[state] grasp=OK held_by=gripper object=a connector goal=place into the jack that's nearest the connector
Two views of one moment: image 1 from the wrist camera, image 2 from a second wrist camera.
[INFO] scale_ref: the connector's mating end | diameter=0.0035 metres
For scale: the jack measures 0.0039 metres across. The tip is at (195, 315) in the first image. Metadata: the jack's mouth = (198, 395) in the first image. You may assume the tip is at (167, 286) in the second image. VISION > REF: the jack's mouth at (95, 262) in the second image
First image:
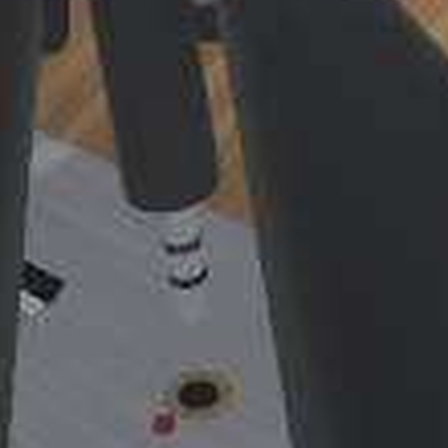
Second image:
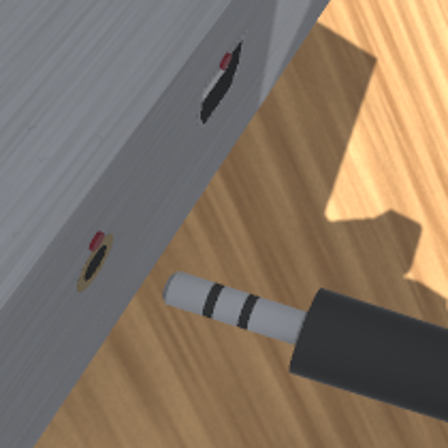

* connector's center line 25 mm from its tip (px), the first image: (153, 73)
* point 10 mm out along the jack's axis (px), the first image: (195, 299)
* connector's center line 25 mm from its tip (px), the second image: (410, 363)
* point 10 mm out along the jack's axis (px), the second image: (194, 306)
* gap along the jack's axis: 6.5 mm
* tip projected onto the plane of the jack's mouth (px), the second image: (104, 257)
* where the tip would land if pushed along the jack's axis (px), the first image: (198, 376)
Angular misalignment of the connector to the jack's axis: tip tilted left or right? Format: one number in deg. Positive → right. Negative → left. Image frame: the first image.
7
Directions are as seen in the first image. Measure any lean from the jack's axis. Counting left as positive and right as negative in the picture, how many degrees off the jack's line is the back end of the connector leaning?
7°
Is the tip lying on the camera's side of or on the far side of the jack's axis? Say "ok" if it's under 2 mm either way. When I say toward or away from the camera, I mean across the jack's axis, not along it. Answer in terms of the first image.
far side
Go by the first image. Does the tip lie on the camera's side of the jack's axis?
no
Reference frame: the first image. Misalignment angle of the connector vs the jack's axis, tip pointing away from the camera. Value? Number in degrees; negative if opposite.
1
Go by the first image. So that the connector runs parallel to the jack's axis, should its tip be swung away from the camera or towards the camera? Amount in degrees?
towards, 1°
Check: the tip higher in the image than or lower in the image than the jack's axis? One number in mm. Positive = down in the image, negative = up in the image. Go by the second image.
-0.8
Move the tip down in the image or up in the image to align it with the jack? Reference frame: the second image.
down
